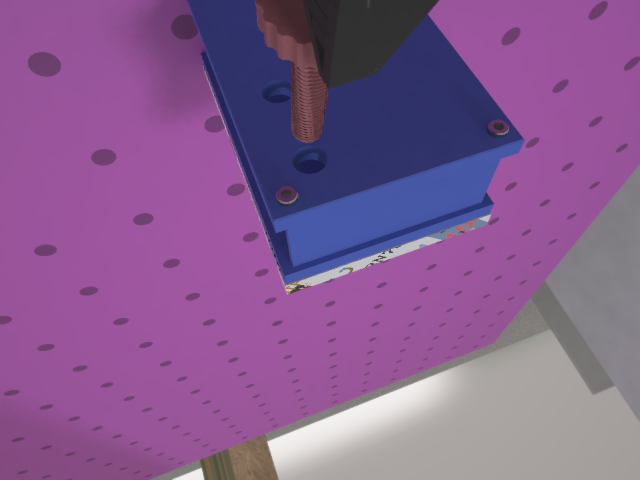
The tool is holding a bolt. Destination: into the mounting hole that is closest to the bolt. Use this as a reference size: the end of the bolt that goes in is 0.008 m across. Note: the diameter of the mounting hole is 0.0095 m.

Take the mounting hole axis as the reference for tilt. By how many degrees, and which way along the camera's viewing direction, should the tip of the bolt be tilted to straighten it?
19° toward the camera

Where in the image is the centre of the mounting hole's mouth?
(309, 159)

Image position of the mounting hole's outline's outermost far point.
(308, 146)

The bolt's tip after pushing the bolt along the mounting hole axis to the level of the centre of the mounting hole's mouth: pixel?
(308, 157)
